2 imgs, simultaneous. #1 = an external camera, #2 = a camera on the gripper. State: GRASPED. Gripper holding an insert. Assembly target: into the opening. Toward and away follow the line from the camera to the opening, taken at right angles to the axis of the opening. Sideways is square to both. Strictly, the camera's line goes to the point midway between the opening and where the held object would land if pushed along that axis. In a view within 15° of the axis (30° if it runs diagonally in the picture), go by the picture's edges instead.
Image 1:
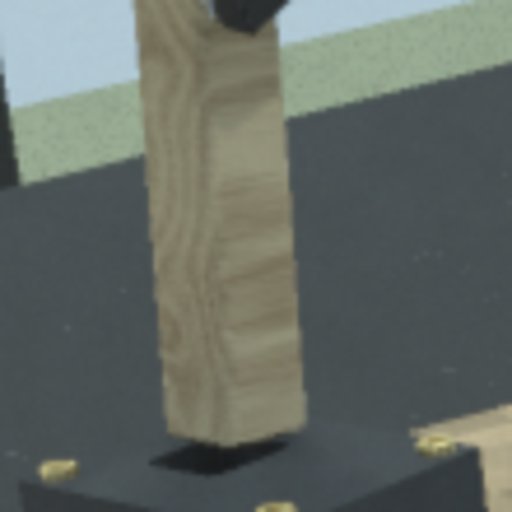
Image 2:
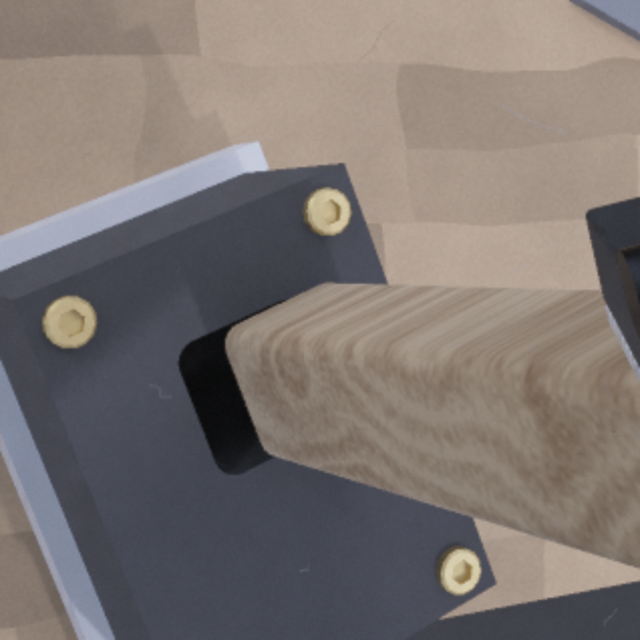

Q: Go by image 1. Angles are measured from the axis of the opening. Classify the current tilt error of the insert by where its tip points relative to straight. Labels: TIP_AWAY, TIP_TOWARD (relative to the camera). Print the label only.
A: TIP_TOWARD

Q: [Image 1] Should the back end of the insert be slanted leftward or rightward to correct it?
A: It should be slanted leftward.

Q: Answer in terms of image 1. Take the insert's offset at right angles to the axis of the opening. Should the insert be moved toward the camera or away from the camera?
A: toward the camera

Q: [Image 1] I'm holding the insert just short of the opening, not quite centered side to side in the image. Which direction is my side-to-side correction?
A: Leftward.

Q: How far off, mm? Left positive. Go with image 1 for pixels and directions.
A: -3.9 mm

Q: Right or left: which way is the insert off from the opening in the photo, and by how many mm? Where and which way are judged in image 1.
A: Right, 3.9 mm
